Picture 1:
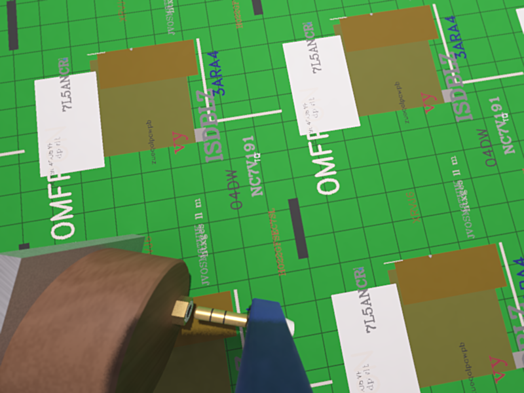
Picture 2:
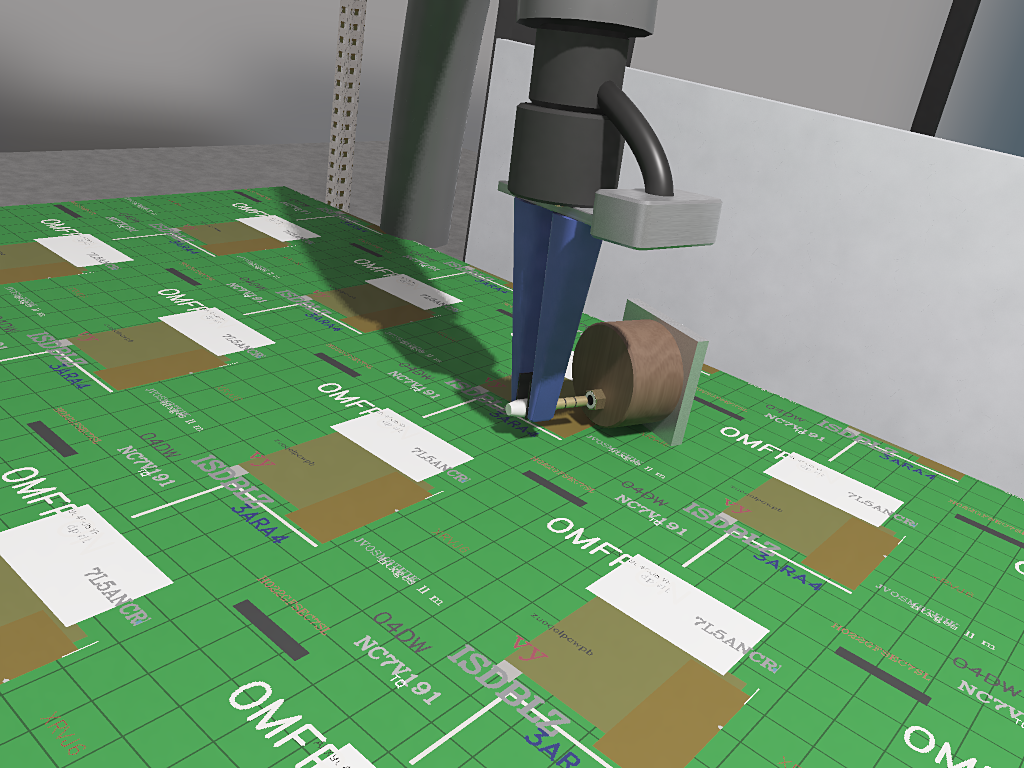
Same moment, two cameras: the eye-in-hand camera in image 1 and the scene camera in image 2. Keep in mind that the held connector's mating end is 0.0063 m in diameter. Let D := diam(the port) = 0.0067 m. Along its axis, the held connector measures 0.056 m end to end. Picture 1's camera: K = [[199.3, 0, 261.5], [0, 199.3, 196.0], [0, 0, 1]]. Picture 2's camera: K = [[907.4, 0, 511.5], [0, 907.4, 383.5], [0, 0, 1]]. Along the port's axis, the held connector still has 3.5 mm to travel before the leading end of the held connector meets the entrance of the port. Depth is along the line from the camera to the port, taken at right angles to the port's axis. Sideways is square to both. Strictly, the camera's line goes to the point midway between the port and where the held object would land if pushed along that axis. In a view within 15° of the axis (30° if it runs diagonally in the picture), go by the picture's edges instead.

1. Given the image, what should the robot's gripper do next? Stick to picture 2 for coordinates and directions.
It's lined up and straight, so guide it straight in.
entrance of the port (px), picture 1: [189, 311]
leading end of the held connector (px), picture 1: [195, 312]
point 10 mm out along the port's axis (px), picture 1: [206, 314]
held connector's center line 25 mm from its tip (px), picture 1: [238, 319]
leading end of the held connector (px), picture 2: [585, 400]
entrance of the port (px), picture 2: [590, 400]
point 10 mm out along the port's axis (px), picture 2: [577, 401]
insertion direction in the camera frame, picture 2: [0.85, -0.08, 0.51]
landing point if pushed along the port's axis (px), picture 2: [590, 400]
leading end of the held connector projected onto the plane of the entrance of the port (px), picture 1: [189, 311]
